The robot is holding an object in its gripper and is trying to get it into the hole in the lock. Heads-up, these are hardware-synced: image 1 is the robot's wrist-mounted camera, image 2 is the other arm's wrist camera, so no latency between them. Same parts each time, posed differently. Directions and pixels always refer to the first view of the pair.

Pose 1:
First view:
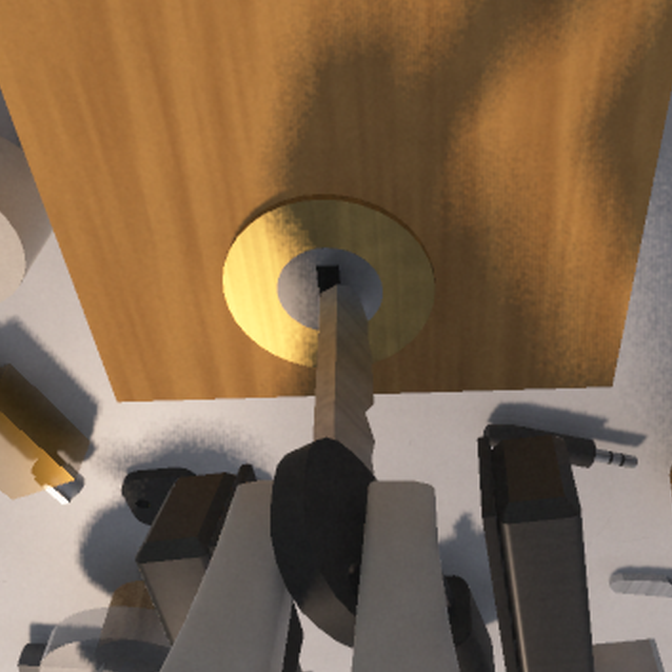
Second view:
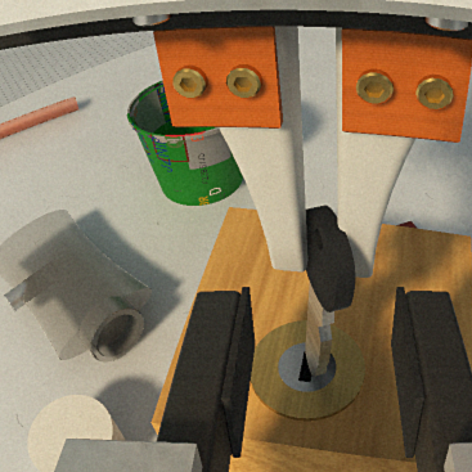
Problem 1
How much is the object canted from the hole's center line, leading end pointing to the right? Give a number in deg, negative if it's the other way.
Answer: -2.2

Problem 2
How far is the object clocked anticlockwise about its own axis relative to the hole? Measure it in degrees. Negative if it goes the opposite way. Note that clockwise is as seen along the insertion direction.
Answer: 29.1

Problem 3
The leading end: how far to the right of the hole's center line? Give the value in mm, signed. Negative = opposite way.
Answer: 2.3

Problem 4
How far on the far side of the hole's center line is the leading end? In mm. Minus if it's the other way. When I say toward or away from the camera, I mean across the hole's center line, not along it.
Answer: 0.4

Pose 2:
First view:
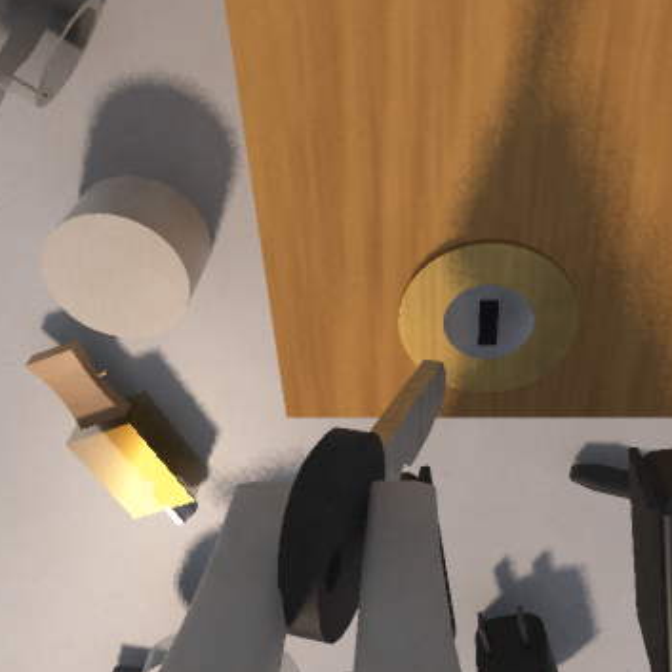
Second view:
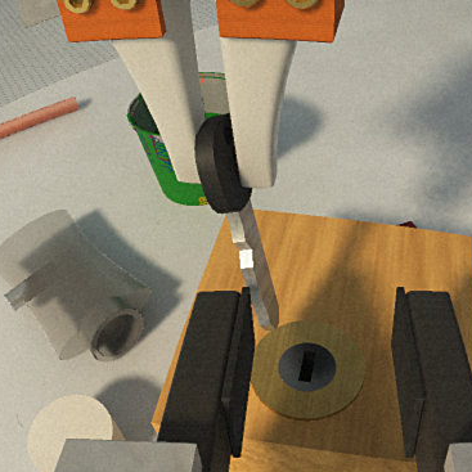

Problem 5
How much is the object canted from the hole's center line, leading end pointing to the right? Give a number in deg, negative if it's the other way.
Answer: 13.2

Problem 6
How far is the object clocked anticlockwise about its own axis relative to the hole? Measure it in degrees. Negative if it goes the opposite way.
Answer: 0.0

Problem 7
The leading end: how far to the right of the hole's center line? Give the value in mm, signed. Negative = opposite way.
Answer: -8.1

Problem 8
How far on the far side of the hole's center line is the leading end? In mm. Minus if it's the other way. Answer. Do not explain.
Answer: -0.5

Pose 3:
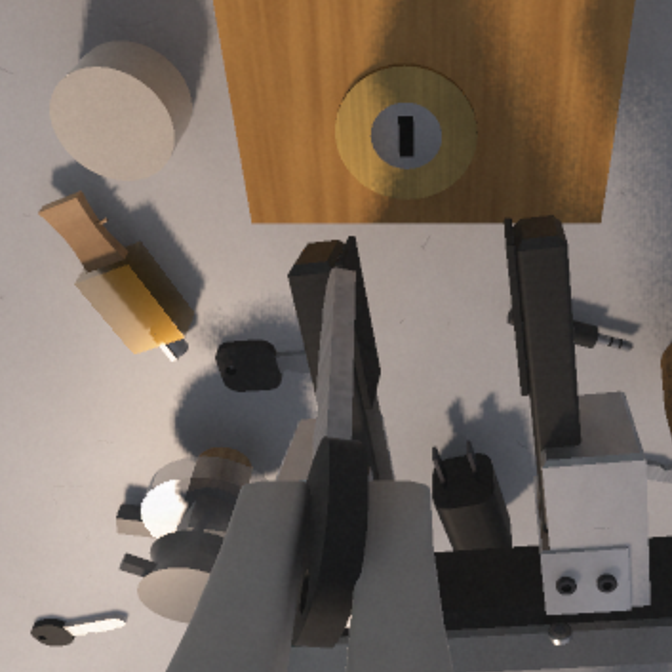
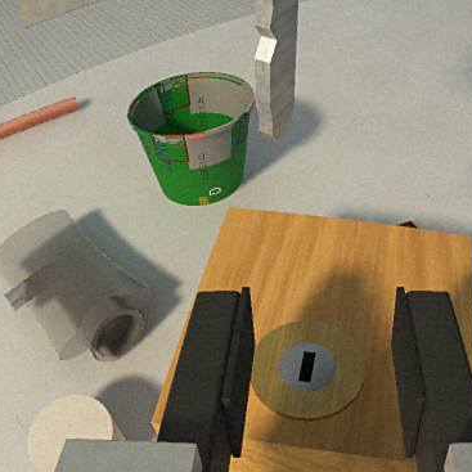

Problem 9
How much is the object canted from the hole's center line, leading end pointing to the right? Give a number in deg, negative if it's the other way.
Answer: -4.1

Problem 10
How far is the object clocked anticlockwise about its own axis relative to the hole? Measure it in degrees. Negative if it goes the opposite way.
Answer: -17.9

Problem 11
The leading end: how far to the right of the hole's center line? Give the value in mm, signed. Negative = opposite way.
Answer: -8.2

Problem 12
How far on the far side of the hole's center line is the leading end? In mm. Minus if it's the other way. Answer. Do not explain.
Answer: -6.8

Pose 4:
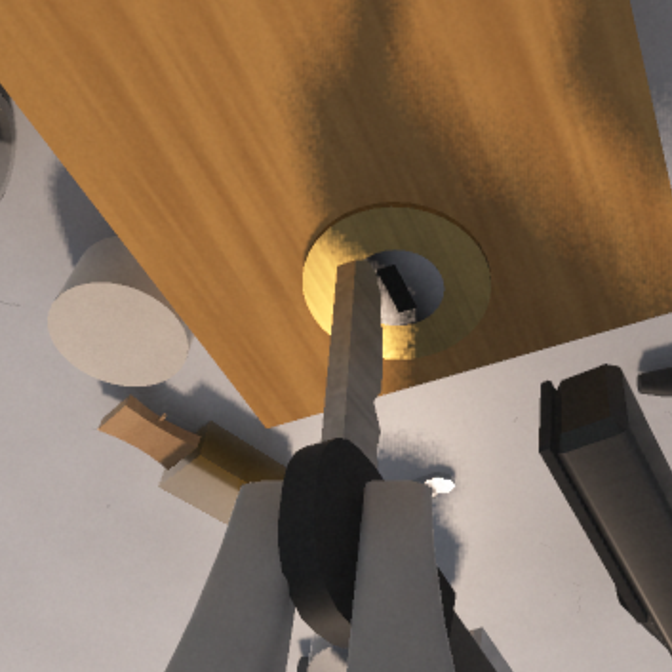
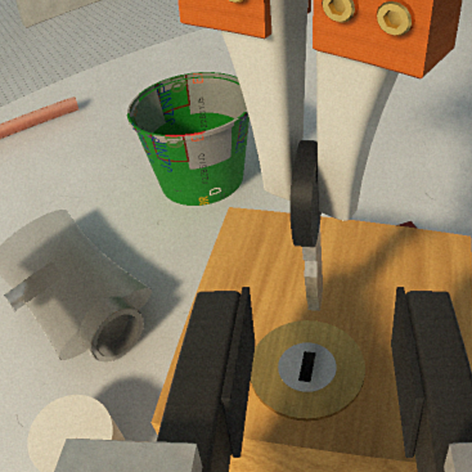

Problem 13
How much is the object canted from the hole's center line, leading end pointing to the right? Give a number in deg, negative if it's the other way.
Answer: -2.1

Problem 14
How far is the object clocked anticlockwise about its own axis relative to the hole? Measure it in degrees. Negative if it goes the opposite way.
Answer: 1.9

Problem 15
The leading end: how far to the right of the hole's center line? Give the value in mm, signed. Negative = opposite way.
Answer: -5.2

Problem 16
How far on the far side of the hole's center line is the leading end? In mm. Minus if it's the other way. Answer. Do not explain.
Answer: -10.3
